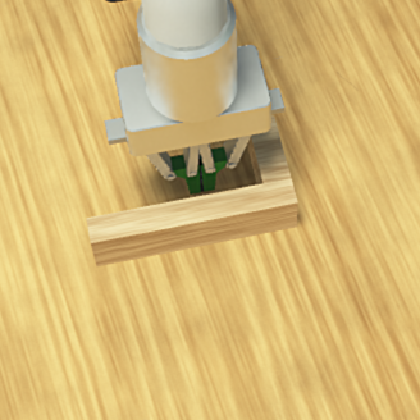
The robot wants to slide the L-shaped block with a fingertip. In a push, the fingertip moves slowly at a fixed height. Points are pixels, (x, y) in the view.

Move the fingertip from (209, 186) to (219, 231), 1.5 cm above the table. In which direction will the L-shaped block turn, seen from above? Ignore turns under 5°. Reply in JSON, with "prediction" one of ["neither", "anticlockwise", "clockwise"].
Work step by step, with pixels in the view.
In the view, it goes mostly down.
The center of mass is at (214, 206).
The push's line passes through the center of mass.
Pushing down, through the center of mass, slides it with almost no turn.
Answer: {"prediction": "neither"}
